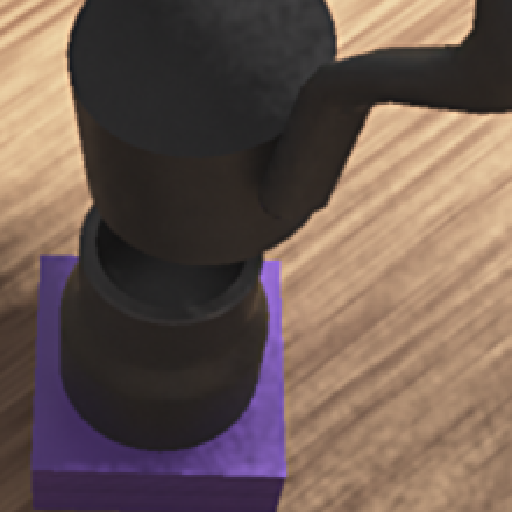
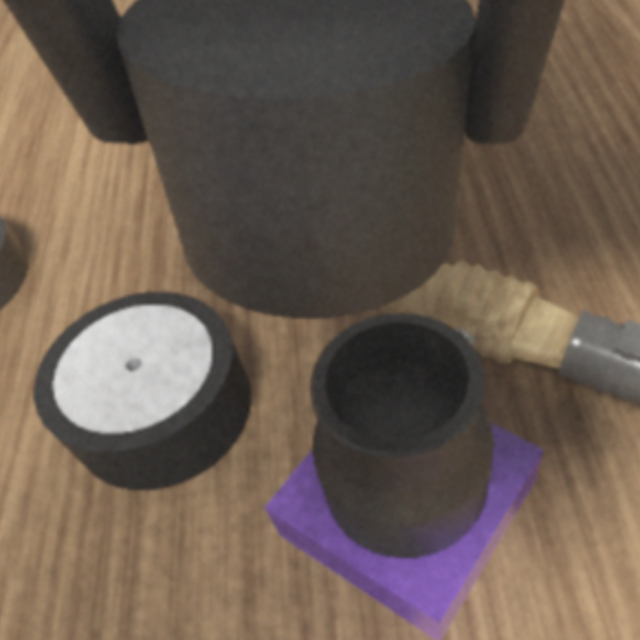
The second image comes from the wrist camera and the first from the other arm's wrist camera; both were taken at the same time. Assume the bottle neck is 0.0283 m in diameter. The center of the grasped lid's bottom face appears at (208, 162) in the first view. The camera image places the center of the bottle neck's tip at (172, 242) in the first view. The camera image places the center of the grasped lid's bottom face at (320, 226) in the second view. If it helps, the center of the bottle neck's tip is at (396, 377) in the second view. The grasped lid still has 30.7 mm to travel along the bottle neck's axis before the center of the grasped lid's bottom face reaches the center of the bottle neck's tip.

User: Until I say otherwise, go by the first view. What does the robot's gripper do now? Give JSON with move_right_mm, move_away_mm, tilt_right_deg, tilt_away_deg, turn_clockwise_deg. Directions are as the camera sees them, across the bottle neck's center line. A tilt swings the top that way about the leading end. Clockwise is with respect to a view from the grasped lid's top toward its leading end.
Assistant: {"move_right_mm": -3.8, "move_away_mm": 6.9, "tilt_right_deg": 7, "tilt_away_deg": 1, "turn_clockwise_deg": 0}
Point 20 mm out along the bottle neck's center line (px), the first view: (180, 164)
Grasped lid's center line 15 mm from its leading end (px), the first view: (203, 92)
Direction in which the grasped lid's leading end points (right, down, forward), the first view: [0.10, 0.43, 0.90]
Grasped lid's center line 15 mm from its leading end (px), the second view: (308, 107)
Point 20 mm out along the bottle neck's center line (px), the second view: (388, 292)
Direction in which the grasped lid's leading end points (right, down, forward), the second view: [0.00, 0.64, 0.77]
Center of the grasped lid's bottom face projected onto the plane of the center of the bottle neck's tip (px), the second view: (348, 371)
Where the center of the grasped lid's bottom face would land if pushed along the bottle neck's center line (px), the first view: (192, 284)
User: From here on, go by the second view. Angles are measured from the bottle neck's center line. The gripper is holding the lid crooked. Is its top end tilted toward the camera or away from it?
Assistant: away
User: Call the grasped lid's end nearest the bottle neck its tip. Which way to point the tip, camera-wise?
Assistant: Away from the camera.
